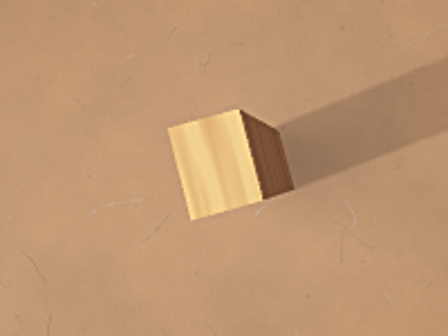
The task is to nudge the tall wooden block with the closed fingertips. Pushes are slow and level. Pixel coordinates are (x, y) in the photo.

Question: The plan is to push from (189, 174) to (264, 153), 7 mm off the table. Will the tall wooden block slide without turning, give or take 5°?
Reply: No
